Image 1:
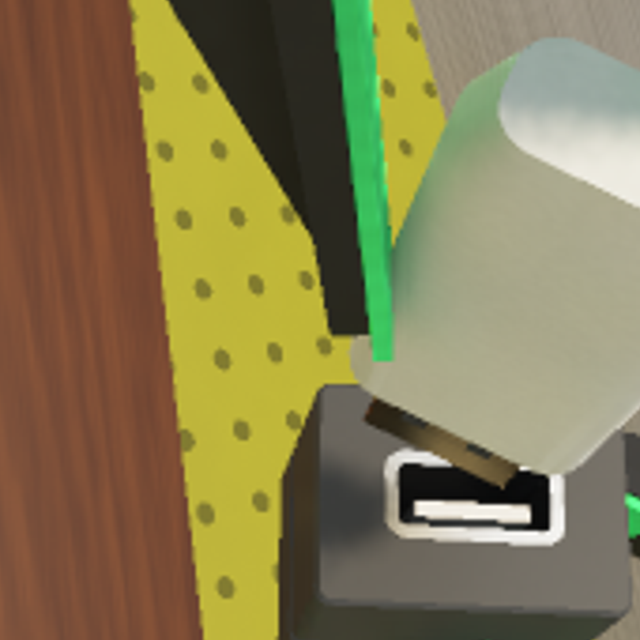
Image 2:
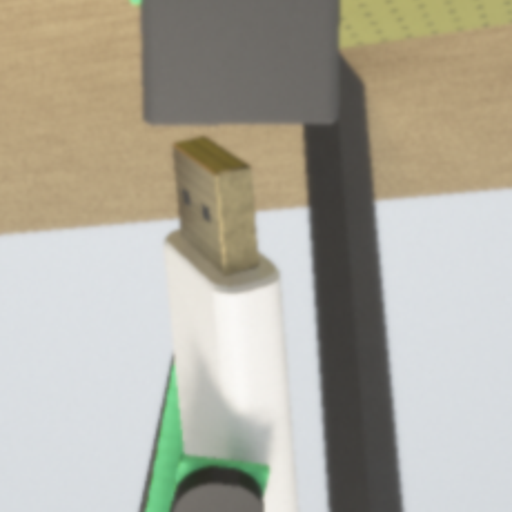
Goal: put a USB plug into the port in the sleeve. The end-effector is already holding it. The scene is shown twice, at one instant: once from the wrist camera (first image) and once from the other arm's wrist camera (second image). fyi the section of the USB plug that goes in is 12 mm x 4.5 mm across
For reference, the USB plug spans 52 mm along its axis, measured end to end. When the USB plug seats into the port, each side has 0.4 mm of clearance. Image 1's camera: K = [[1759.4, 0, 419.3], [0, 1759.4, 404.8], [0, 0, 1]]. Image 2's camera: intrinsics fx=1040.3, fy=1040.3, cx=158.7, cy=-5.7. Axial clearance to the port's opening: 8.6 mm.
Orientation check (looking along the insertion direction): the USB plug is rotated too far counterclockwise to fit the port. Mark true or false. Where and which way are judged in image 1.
False
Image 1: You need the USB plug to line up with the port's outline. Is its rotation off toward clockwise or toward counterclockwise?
It's off toward clockwise.
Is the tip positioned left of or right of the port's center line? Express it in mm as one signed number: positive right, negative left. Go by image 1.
-4.5
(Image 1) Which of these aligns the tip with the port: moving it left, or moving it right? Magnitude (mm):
right, 4.5 mm
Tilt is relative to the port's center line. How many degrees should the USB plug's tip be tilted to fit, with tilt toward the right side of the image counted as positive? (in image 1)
-2°
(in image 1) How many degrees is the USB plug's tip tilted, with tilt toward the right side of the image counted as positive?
2°
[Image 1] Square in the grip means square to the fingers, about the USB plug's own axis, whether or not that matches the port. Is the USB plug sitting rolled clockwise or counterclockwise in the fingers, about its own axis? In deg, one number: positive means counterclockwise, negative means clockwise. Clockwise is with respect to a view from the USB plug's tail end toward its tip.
-25
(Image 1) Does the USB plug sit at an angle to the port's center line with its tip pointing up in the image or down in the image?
up
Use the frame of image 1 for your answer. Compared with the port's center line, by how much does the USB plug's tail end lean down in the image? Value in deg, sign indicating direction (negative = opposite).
+4
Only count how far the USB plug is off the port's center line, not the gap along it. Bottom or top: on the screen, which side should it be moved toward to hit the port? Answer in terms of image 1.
bottom
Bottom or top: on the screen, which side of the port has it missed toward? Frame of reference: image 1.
top
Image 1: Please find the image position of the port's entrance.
(475, 497)
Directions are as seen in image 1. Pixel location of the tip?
(443, 430)
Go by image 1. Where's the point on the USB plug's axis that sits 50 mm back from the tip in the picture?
(631, 160)
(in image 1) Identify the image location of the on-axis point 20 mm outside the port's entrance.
(540, 411)
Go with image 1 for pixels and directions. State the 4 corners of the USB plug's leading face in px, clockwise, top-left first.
(385, 371), (525, 438), (503, 489), (361, 421)
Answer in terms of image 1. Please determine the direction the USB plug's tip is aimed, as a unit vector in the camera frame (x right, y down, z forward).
[-0.17, 0.28, 0.94]
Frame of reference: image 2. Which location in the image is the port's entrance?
(233, 89)
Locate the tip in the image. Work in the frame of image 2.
(210, 153)
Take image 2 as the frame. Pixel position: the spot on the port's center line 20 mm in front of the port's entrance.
(234, 265)
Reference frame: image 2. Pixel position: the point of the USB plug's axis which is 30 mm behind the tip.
(231, 392)
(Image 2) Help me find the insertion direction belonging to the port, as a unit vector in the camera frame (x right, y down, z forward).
[-0.02, -0.98, -0.18]
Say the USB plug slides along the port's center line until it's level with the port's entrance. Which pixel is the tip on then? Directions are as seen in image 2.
(209, 78)
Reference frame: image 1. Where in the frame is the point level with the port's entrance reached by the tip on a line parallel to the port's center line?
(420, 466)
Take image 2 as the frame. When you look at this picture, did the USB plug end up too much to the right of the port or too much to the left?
left
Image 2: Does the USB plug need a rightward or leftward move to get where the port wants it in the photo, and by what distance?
Rightward, 2.6 mm
